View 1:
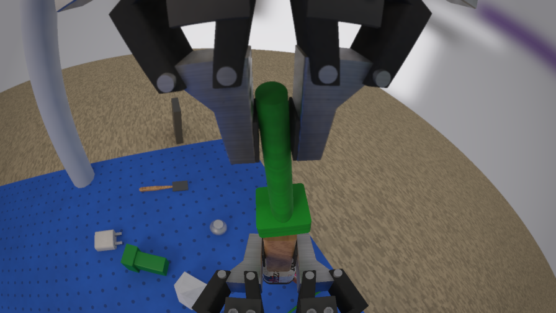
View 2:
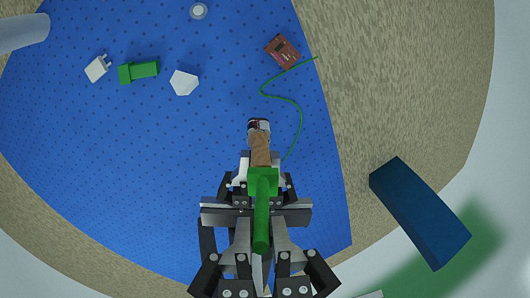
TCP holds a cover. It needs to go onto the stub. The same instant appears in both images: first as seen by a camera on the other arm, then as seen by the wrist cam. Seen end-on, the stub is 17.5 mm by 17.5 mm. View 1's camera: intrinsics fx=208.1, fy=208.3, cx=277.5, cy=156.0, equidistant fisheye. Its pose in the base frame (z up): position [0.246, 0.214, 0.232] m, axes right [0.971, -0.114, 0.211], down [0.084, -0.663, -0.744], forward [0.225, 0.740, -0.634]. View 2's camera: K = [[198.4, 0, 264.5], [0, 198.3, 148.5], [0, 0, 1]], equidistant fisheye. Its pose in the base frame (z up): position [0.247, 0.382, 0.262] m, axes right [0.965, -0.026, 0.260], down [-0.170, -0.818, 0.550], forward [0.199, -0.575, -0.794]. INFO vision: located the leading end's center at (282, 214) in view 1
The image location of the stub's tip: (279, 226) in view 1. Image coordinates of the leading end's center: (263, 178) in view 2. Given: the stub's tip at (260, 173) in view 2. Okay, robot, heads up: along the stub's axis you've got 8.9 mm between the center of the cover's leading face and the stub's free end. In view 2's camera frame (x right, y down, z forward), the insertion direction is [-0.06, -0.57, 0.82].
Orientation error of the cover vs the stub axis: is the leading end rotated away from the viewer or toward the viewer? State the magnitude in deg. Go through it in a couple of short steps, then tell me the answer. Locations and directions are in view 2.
Leading end at (263, 178)
50 mm back along its center line: (261, 230)
If it were straight, that would be at (267, 231)
The difference has a component of 1.2 px toward the viewer
At about 0.79 px/mm, that's 1.2 / 0.79 = 1.5 mm
Its back end leans asin(1.5 / 50) = 2° that way, so its leading end points away from the viewer
So: 2° away
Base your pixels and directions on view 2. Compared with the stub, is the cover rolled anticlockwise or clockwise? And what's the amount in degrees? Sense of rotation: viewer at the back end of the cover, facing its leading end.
4° anticlockwise
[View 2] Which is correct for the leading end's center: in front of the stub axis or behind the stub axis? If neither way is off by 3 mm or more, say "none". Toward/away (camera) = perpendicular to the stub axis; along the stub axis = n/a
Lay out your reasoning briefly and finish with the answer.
View 2: leading end at (263, 178), stub at (260, 173)
View 1: leading end at (282, 214), stub at (279, 226)
Let g be the gap along the axis, d the offset away from view 2's camera, and s the offset to the right in view 2
s ≈ 1.5 mm
In view 2 it looks 4.8 mm out along the axis: 0.67 g + 0.74 d = 4.8
In view 1 it looks 5.9 mm out along the axis: 0.49 g - 0.86 d + 0.14 s = 5.9
Solving: g = 8.9 mm, d = -1.6 mm
So: none
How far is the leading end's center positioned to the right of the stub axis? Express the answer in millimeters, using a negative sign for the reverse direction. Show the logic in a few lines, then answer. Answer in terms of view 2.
Leading end at (263, 178), stub at (260, 173)
Gap along the axis ≈ 8.9 mm
Pushed straight on, it lands at (262, 171)
Its miss has a component of 1.7 px to the right
Scale that way ≈ 1.17 px/mm
Offset = 1.7 / 1.17 = 1.5 mm
So: 1.5
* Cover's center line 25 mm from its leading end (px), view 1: (279, 181)
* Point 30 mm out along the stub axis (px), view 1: (281, 191)
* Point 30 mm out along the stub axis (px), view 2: (262, 199)
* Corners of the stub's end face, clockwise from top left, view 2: (251, 164), (272, 165), (270, 180), (250, 180)
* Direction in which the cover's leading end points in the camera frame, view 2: [0.02, -0.55, 0.83]
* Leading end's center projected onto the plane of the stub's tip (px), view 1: (282, 223)
